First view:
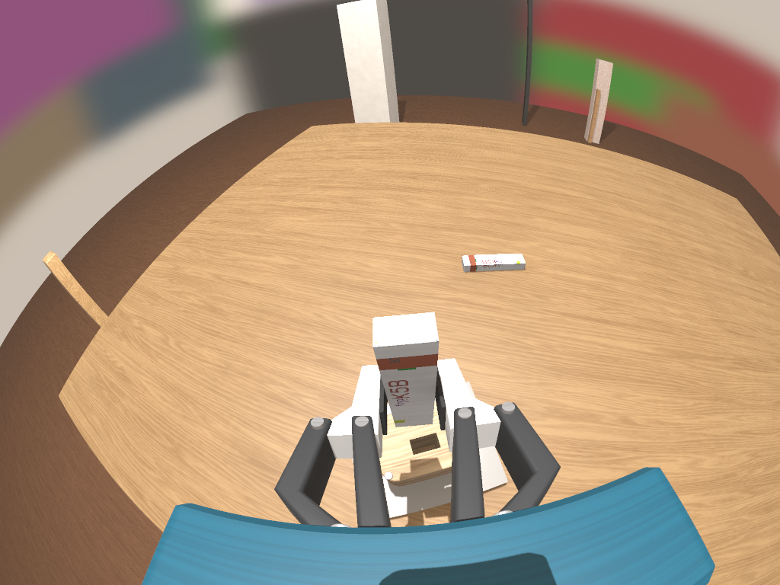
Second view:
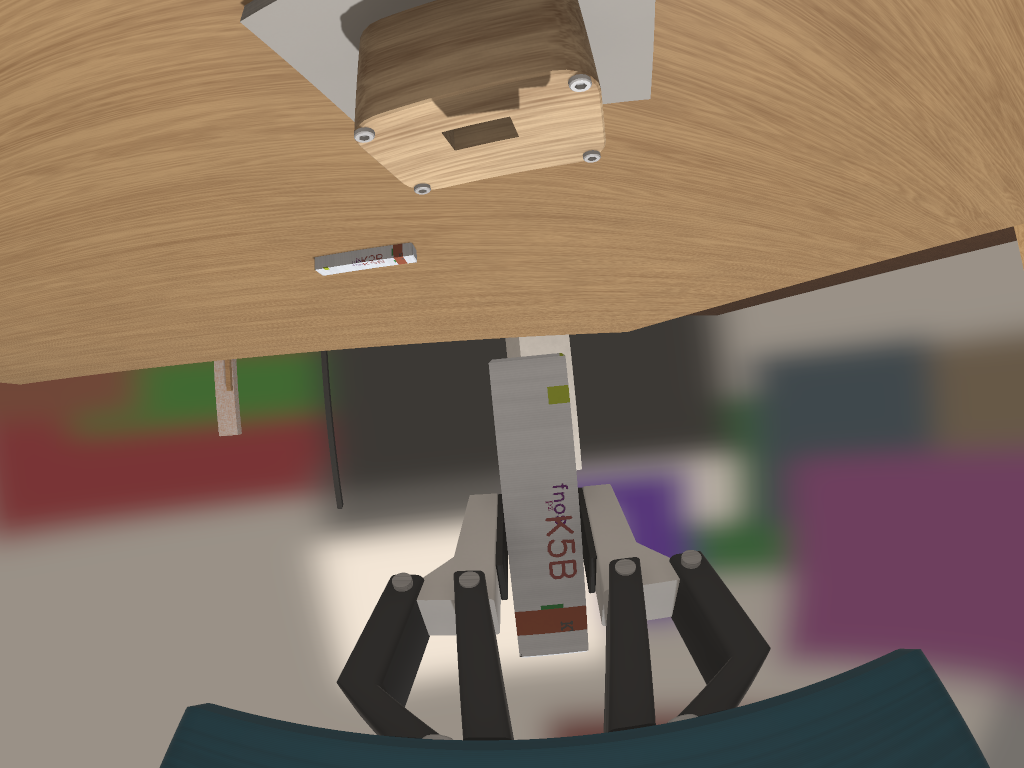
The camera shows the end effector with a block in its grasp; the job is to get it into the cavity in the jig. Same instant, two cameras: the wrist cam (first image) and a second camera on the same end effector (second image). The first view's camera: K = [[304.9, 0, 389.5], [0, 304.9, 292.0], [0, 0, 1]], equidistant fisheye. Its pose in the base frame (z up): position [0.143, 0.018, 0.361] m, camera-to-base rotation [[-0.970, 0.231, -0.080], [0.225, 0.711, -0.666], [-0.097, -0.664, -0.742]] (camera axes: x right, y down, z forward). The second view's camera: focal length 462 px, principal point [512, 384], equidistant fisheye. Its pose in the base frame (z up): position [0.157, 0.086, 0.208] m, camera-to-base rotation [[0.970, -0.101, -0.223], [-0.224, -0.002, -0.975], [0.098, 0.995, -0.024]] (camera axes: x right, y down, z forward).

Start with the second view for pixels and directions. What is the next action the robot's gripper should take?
Roll the block 11° counterclockwise, as seen from its back end. Shift the block 7 mm left. Then guide it straight in.
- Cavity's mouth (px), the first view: [424, 443]
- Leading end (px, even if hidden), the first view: [413, 416]
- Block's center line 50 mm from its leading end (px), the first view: [409, 378]
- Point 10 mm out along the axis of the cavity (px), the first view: [425, 440]
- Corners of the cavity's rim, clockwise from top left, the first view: [409, 439], [436, 432], [440, 447], [413, 455]
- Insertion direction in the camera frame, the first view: [0.10, 0.66, 0.74]
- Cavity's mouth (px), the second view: [481, 134]
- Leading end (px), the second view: [526, 357]
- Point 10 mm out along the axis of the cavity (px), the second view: [483, 161]
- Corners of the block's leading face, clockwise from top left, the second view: [491, 359], [561, 352], [559, 355], [494, 362]
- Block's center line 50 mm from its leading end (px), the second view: [544, 538]
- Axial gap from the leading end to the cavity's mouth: 70 mm
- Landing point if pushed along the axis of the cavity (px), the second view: [502, 131]
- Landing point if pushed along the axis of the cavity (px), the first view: [416, 444]
